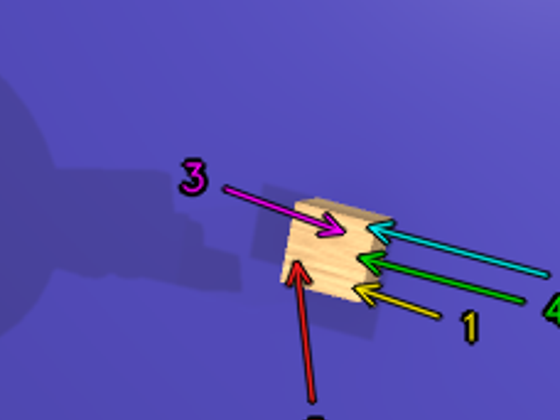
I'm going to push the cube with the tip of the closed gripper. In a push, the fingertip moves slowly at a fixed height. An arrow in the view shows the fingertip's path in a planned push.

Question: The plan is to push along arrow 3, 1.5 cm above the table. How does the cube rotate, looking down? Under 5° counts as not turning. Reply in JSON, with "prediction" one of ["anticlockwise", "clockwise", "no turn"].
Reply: {"prediction": "clockwise"}
